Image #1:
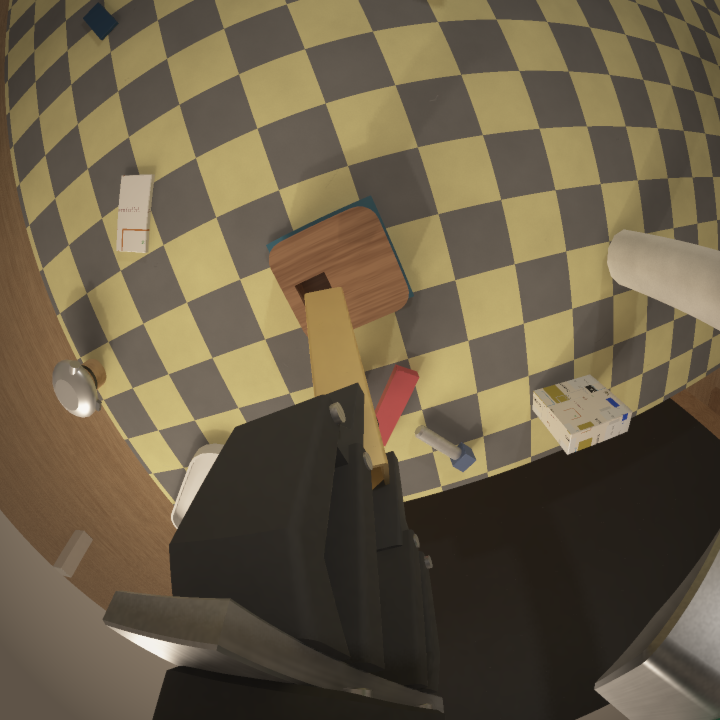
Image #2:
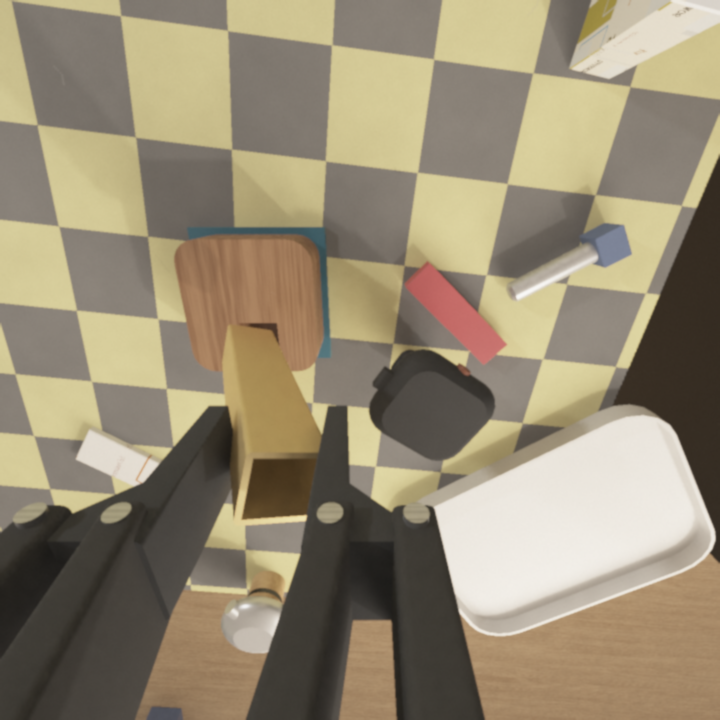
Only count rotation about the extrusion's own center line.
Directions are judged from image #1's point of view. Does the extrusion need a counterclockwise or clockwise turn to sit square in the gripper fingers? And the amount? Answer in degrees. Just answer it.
counterclockwise, 16°
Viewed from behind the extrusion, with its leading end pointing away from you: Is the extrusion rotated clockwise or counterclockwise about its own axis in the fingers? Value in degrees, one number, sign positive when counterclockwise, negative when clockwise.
-16
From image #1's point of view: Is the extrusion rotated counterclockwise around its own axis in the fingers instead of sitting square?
no
